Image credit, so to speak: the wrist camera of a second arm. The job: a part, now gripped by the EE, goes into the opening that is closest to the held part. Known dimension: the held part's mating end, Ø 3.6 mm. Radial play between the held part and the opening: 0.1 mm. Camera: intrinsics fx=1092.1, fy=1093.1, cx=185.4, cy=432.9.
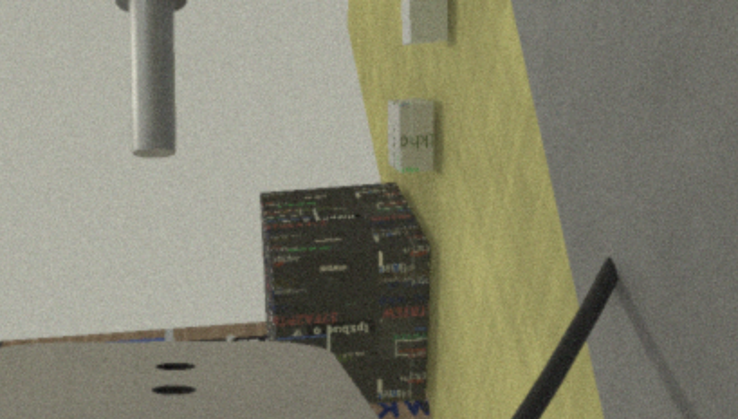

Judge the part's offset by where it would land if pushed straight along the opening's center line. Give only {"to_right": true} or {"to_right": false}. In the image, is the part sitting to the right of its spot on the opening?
{"to_right": false}
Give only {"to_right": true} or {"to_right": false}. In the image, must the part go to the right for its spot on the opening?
{"to_right": true}
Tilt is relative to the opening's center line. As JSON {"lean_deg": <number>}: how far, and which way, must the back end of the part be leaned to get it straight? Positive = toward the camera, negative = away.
{"lean_deg": 13}
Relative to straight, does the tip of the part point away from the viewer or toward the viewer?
toward
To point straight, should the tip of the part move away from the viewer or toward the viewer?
away
